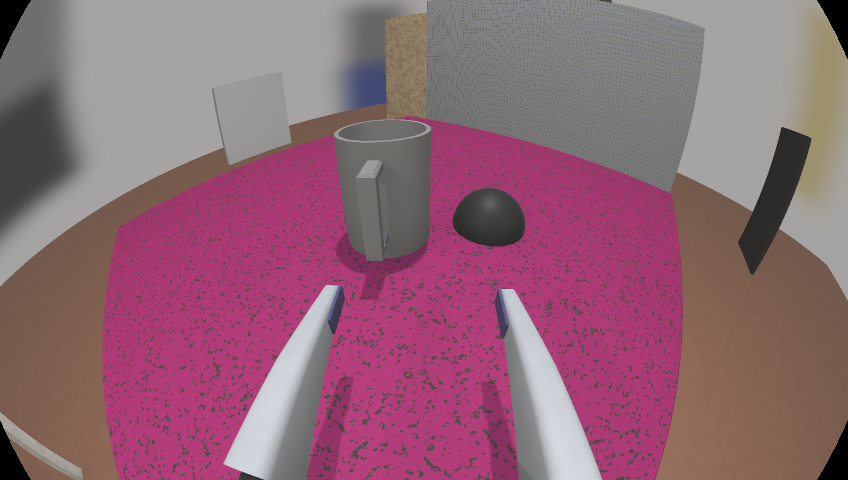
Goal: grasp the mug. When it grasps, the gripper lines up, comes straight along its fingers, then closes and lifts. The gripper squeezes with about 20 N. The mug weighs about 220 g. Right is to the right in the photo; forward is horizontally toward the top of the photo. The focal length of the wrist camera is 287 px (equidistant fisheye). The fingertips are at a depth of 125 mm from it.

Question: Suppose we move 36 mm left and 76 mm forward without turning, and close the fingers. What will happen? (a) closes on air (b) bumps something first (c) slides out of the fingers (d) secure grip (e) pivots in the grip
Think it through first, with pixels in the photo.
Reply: Open fingertips: [318, 209] and [418, 210]
Their height above the table: 56 mm
Way in: clear.
The fingers overlap it by 9 mm from their tips.
Width at the pads: 11 mm
Once gripped, the pads press on it head-on.
Weight: about 220 g
Center of mass: [384, 194]
The pads can hold that.
Answer: d
